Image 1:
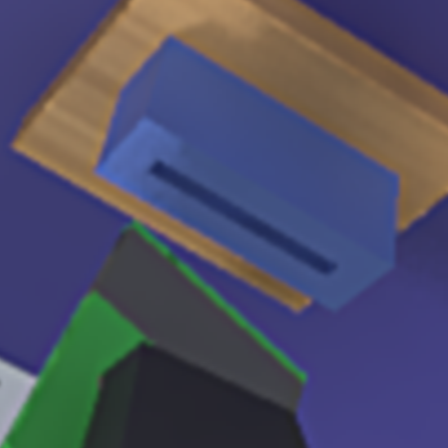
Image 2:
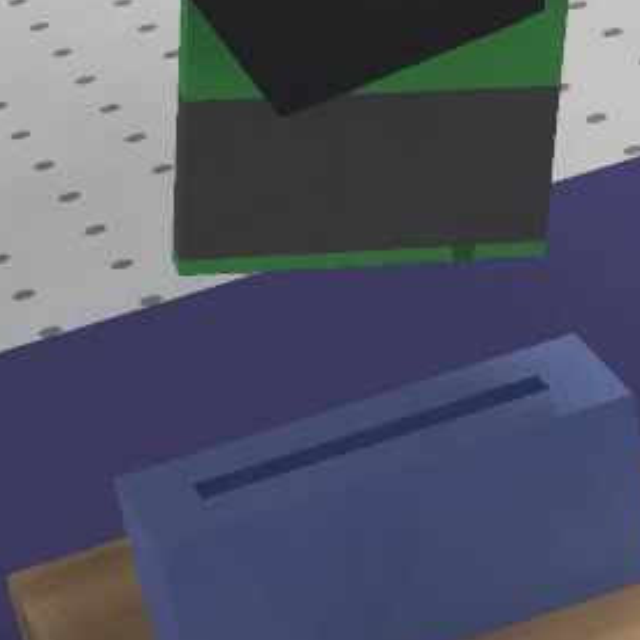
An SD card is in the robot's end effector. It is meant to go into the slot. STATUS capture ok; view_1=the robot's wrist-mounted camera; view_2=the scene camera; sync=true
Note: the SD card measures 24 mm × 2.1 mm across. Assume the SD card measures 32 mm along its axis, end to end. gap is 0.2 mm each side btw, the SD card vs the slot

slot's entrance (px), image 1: [244, 219]
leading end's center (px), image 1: [215, 302]
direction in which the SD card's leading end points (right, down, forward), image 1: [0.29, -0.40, 0.87]
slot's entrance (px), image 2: [372, 436]
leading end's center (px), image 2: [359, 259]
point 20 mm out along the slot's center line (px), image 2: [313, 155]
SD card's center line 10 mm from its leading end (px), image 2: [369, 116]
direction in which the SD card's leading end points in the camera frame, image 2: [-0.09, 0.82, 0.57]
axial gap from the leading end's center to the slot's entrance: 12.3 mm
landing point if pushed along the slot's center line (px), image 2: [394, 429]
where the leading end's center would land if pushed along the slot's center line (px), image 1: [232, 212]
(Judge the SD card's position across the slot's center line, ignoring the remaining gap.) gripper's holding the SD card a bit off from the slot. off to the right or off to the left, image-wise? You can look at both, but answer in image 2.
to the right
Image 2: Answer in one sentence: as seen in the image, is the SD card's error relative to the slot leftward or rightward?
Its error is rightward.
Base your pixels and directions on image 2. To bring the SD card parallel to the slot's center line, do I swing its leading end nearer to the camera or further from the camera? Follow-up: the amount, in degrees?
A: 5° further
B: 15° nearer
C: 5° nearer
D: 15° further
C
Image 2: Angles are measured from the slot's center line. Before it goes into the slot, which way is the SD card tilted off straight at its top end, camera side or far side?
Camera side
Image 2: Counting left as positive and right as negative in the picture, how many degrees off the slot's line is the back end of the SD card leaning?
-14°
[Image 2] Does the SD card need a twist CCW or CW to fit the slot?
It needs a 5° twist CCW.
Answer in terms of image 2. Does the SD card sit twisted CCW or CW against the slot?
It sits twisted 5° CW.
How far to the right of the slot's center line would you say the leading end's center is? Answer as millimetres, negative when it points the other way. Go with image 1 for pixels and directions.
-1.4
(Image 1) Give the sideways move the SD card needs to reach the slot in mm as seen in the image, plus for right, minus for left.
+1.4 mm
